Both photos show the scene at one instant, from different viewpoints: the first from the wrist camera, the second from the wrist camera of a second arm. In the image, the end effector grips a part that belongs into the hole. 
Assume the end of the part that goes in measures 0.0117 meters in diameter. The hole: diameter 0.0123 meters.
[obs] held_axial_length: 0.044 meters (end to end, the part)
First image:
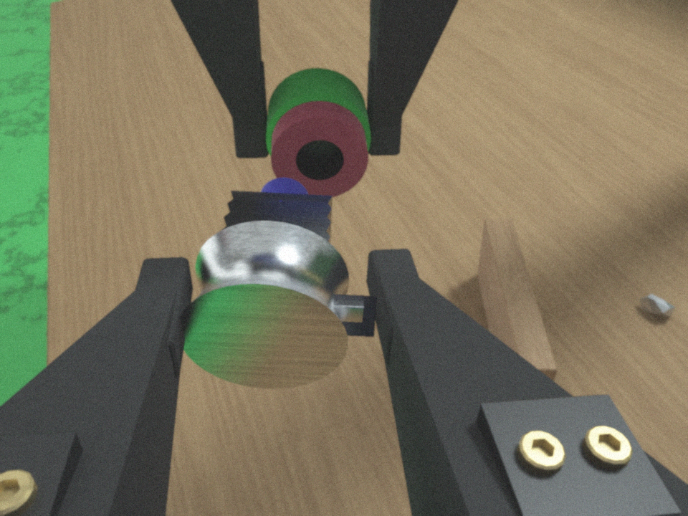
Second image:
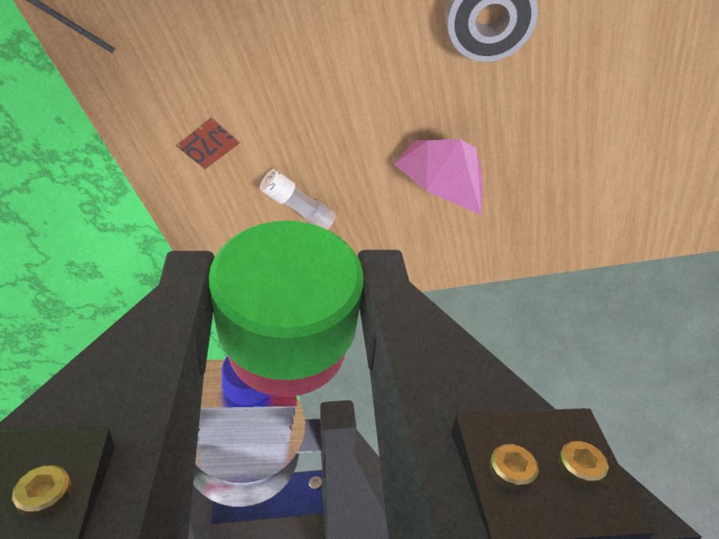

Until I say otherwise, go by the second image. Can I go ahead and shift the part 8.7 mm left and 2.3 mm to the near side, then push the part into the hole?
No. That move goes the wrong way. Tilt the part's back end 5° right, pivoting on its tip. Shift the part 8.7 mm right and 2.3 mm to the near side. Then push it straight in.
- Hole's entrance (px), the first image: [319, 160]
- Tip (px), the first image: [285, 196]
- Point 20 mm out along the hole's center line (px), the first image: [322, 210]
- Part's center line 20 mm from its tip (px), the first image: [276, 253]
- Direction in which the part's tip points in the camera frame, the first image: [0.02, -0.70, 0.72]
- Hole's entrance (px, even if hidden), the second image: [287, 344]
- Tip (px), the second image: [248, 367]
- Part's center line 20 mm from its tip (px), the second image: [245, 409]
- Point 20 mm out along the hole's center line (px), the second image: [287, 391]
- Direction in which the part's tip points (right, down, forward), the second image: [0.17, -0.65, -0.74]
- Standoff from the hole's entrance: 11.9 mm
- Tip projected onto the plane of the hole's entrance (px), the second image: [245, 337]
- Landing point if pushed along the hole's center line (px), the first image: [285, 167]
